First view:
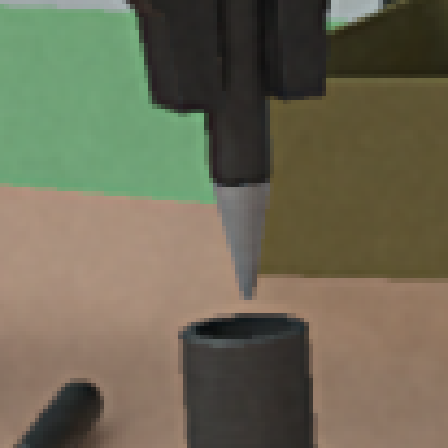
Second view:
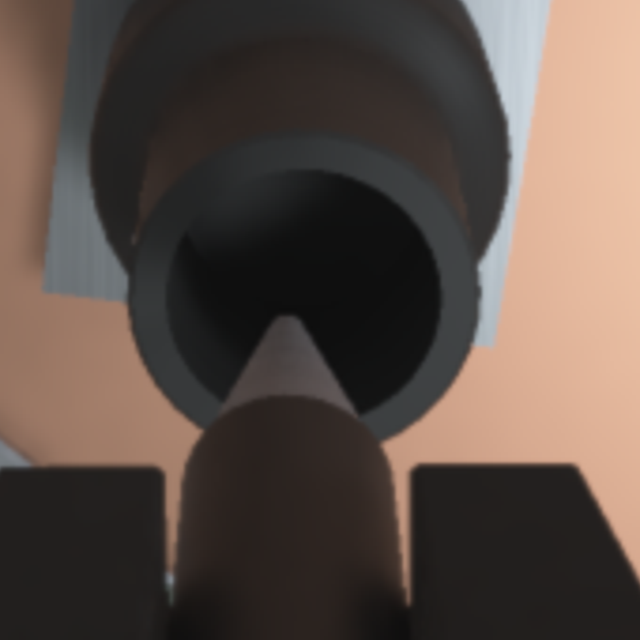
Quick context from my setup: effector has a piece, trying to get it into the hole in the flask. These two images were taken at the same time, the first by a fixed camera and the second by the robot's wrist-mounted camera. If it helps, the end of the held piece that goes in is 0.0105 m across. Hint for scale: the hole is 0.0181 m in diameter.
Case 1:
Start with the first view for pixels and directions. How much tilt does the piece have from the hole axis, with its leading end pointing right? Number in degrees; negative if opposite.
0

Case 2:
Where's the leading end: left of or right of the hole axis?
right

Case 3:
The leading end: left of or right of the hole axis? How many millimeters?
1.0 mm right
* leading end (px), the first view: (247, 298)
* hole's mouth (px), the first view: (243, 327)
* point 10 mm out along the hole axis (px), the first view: (240, 272)
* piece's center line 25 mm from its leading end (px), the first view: (239, 161)
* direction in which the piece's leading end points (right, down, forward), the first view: [0.05, 0.99, 0.13]
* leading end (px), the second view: (286, 331)
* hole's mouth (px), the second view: (303, 300)
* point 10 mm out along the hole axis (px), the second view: (305, 361)
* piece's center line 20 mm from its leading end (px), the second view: (287, 473)
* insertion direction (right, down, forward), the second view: [0.02, -0.25, 0.97]
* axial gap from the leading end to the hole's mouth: 5.0 mm
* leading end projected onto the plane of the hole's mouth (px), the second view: (286, 301)
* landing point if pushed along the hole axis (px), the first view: (249, 326)

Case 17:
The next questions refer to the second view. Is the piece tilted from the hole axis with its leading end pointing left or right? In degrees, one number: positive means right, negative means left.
0
